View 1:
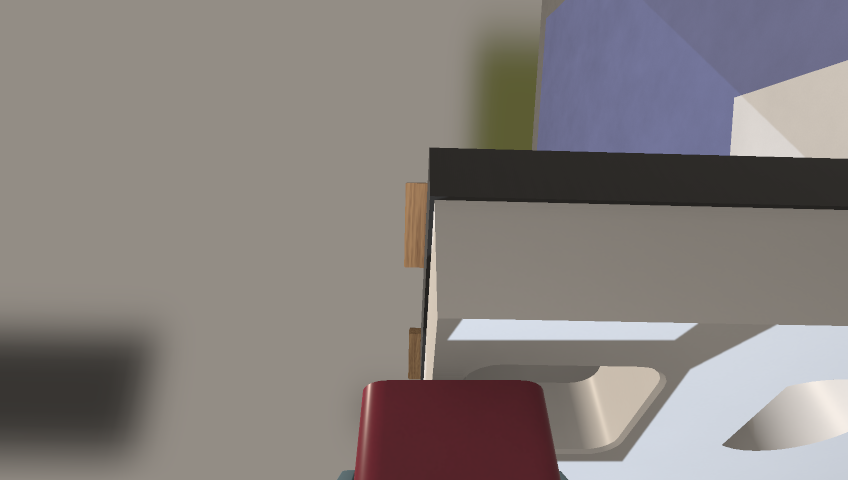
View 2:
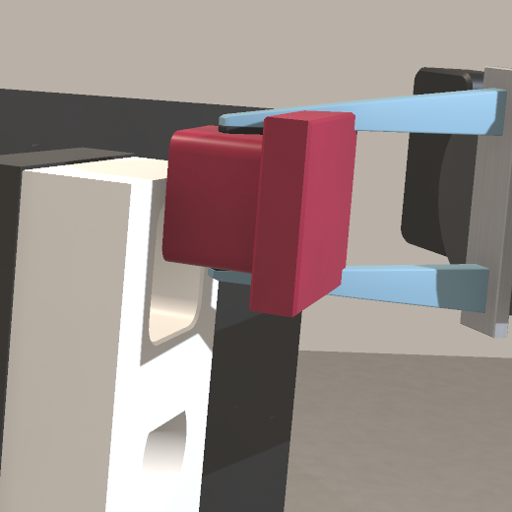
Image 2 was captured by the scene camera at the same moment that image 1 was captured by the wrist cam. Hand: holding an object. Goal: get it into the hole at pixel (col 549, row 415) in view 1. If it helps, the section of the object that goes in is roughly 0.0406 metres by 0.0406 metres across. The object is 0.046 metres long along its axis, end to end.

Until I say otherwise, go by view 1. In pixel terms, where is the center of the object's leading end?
[450, 422]

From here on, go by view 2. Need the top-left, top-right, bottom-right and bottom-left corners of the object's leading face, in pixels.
[170, 131], [215, 124], [206, 245], [160, 264]

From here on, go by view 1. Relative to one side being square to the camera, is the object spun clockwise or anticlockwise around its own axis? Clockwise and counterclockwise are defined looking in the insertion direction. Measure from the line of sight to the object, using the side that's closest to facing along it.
Clockwise

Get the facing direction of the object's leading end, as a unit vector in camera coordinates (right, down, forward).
[0.00, -0.69, 0.72]

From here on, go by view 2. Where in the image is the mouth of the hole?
[180, 266]

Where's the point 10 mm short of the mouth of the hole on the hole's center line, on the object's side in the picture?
[209, 270]

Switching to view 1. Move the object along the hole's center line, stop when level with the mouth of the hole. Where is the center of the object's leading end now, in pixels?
[450, 416]

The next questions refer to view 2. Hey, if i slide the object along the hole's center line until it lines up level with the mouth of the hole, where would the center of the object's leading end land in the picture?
[185, 190]

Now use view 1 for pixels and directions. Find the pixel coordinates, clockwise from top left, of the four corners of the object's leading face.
[360, 380], [547, 380], [521, 455], [373, 455]

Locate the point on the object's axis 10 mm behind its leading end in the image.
[452, 464]

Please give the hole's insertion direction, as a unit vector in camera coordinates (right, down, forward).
[0.00, -0.69, 0.72]

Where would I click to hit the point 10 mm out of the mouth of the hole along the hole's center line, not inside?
[557, 456]

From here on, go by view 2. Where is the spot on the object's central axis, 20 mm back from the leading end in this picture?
[249, 198]

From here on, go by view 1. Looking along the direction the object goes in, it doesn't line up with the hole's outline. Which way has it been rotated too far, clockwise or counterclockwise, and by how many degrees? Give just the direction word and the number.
counterclockwise 2

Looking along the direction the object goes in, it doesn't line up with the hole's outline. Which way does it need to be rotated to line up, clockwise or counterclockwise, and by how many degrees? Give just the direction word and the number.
clockwise 2

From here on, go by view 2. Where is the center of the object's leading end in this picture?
[189, 191]
